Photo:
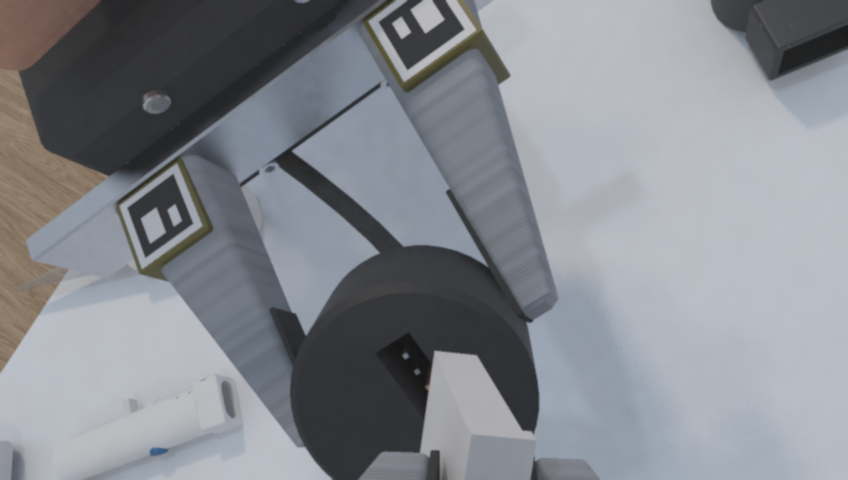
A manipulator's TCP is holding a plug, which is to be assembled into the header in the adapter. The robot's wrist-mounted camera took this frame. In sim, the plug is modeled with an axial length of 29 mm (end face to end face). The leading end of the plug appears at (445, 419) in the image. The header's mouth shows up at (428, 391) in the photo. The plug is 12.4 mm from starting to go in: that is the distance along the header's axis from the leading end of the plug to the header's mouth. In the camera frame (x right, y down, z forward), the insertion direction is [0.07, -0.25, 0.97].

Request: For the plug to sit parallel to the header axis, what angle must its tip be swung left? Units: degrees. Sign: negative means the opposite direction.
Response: -9.2
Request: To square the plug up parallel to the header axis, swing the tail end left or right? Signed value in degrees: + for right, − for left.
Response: -9.2
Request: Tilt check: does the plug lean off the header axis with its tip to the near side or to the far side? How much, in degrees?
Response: 7.7° to the far side
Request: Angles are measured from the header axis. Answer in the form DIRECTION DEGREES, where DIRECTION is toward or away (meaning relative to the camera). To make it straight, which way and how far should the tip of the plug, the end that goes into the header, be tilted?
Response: toward 7.7
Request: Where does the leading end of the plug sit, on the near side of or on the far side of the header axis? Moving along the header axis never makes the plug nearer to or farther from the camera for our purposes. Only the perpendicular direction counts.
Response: Near side
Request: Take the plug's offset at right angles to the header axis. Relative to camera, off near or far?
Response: Near
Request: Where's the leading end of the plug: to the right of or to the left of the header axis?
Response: Right
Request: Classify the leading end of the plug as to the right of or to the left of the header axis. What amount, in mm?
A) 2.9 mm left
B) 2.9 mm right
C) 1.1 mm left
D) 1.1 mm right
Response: B
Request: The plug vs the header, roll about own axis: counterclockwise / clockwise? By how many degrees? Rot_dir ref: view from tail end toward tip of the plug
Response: 42.8° clockwise
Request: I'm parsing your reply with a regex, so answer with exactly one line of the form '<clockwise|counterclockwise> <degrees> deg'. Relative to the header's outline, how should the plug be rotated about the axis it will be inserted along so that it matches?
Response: counterclockwise 42.8 deg
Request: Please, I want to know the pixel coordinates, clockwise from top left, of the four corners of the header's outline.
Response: (375, 353), (408, 332), (480, 429), (446, 449)
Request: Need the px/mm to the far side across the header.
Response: 6.2
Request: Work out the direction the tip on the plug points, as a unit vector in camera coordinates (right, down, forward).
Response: [-0.10, -0.13, 0.99]
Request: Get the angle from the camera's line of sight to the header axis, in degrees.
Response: 26.1
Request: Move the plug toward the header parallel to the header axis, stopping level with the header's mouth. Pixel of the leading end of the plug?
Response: (449, 378)
